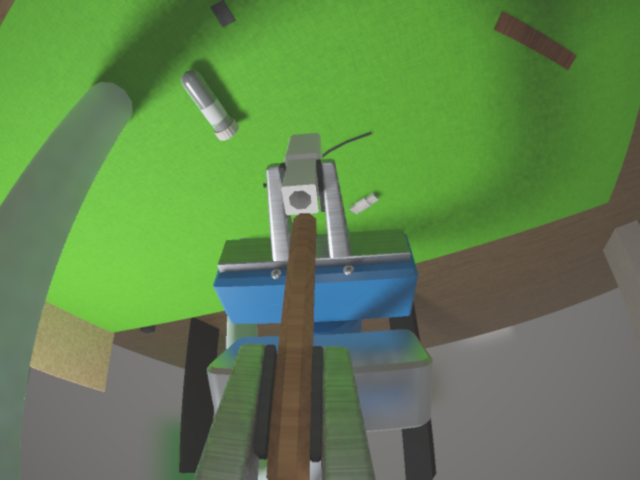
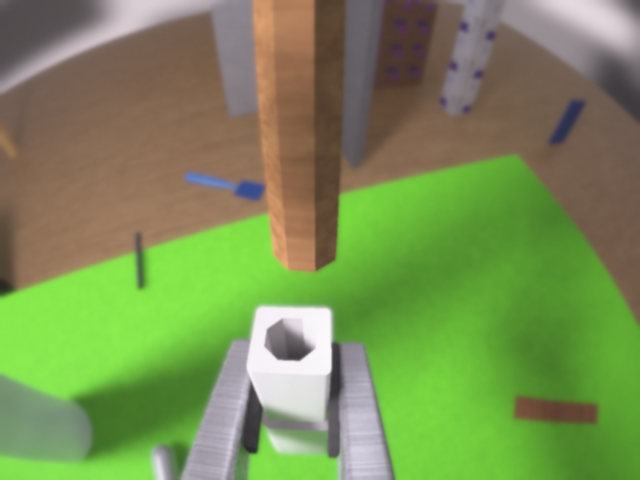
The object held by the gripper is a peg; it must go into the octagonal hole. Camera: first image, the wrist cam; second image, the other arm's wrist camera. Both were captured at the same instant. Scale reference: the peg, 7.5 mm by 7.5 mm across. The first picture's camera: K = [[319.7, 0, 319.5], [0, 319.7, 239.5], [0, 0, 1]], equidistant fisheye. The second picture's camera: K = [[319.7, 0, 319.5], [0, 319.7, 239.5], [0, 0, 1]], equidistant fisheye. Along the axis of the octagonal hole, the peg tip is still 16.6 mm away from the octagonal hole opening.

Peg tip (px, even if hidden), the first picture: [305, 221]
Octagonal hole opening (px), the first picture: [300, 200]
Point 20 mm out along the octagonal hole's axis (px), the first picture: [296, 233]
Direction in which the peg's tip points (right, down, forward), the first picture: [0.01, -0.64, 0.77]
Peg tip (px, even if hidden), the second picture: [306, 252]
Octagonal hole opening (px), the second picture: [290, 338]
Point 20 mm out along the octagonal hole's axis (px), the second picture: [279, 241]
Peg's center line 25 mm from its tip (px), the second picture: [301, 35]
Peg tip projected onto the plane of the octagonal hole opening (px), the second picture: [309, 328]
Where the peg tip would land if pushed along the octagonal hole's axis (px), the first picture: [307, 195]
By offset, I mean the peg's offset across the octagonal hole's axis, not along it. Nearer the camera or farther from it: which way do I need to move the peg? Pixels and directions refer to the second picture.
Nearer the camera.
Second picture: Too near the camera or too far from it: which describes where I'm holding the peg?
Too far from it.
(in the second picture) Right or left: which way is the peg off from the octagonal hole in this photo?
It's off to the right.
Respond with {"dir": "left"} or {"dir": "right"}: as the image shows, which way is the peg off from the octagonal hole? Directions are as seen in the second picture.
{"dir": "right"}
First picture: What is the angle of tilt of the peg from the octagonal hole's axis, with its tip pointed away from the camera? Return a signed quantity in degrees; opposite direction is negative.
0
